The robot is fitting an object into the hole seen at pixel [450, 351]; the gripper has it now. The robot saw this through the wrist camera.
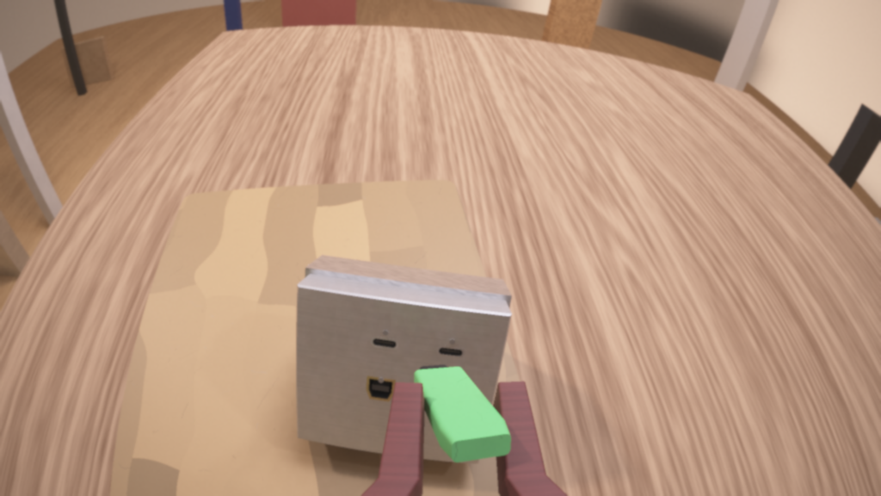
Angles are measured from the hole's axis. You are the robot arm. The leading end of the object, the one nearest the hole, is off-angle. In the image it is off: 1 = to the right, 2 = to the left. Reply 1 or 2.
2
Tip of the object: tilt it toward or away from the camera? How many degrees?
Toward, 9°
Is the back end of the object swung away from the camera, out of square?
No
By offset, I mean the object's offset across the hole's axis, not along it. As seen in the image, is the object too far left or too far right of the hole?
Too far left
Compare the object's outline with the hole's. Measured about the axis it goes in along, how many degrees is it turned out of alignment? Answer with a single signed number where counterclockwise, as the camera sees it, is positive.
+8 degrees
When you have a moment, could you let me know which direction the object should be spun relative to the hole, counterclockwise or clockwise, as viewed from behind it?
Clockwise
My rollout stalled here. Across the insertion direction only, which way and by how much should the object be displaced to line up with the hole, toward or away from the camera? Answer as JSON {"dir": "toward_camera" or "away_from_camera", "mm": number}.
{"dir": "away_from_camera", "mm": 7.5}
